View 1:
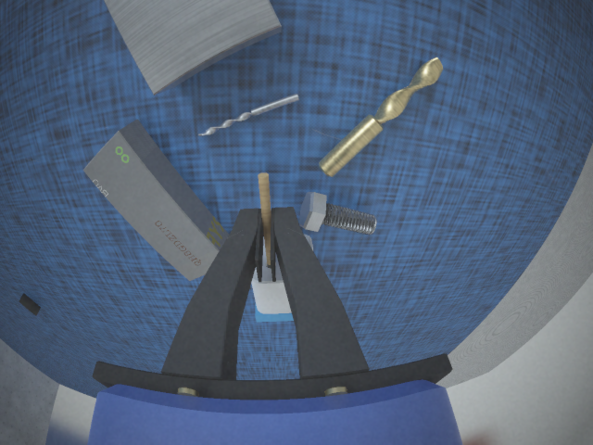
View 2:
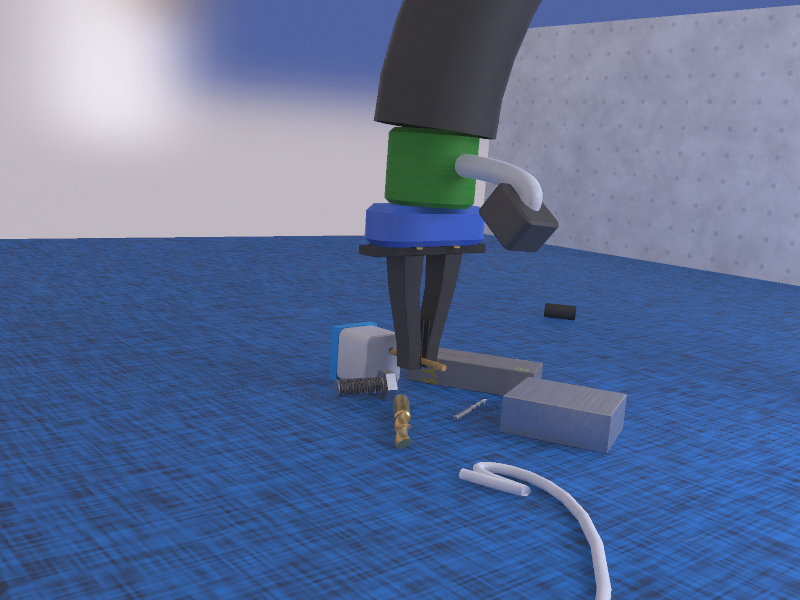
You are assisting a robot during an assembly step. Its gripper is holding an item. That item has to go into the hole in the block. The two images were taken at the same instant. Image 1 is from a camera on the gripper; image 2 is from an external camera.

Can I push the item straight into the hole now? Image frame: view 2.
Yes. It's lined up and straight, so slide it straight in.
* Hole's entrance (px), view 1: (270, 264)
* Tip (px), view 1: (270, 262)
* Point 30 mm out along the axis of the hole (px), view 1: (266, 216)
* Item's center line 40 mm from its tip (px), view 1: (264, 194)
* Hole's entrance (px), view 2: (391, 351)
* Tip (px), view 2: (392, 351)
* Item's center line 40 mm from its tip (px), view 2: (434, 364)
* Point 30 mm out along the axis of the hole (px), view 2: (422, 361)
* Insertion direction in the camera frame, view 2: [-0.68, -0.17, 0.71]
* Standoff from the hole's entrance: 1 mm
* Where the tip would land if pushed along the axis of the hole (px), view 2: (391, 351)
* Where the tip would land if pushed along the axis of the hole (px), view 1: (271, 264)
